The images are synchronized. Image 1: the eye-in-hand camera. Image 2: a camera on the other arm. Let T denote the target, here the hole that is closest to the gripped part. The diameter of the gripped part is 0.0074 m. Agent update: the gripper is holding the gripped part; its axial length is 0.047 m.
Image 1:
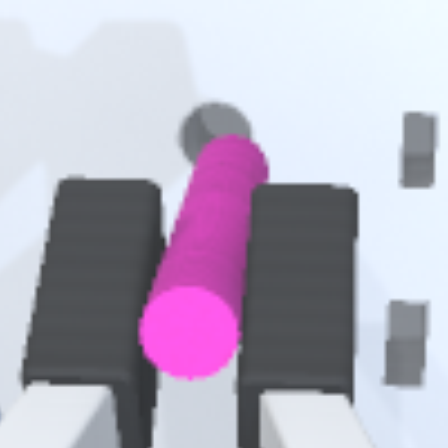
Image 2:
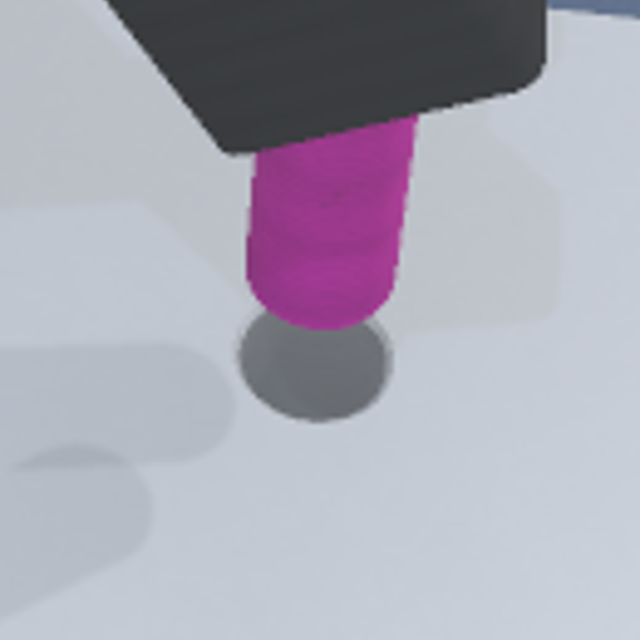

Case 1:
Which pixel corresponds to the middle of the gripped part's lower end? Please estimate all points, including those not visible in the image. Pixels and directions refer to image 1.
(232, 170)

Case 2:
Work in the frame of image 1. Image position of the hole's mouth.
(215, 139)

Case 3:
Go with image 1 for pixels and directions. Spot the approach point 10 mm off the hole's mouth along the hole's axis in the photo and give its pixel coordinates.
(204, 158)

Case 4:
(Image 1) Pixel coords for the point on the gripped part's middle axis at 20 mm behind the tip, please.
(216, 228)

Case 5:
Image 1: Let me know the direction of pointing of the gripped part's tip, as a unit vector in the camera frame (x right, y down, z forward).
[0.00, -0.32, 0.95]

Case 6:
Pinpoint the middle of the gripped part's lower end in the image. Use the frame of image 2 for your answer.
(320, 267)

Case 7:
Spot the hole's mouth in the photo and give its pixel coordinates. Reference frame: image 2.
(313, 355)

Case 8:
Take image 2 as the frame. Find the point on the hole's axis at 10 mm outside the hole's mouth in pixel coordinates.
(335, 240)

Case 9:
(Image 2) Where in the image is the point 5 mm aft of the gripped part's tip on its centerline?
(327, 208)

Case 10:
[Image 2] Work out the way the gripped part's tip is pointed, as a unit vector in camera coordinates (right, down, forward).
[0.02, 0.58, 0.82]

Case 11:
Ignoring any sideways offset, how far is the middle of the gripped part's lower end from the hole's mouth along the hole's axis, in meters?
0.0116 m

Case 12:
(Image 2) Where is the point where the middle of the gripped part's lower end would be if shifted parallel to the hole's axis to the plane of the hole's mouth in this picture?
(296, 401)

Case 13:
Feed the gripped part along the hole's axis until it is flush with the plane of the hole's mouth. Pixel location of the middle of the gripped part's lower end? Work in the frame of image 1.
(243, 147)

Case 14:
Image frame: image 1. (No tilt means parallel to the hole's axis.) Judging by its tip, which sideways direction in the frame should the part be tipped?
Right

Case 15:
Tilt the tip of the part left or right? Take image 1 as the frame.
Right

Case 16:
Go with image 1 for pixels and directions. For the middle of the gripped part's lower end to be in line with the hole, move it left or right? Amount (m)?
0.0029 m left

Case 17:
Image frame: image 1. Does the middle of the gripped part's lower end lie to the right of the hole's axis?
Yes

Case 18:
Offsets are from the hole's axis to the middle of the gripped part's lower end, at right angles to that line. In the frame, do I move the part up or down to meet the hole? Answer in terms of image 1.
up

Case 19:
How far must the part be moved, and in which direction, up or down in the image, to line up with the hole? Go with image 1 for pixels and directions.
0.9 mm up

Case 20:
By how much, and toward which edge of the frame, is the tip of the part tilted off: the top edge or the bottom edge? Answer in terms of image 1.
2.5° toward the top edge

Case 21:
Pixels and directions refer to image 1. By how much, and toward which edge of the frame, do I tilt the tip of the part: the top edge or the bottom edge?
2.5° toward the bottom edge

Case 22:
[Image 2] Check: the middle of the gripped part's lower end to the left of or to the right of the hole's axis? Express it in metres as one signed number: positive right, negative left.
-0.0005
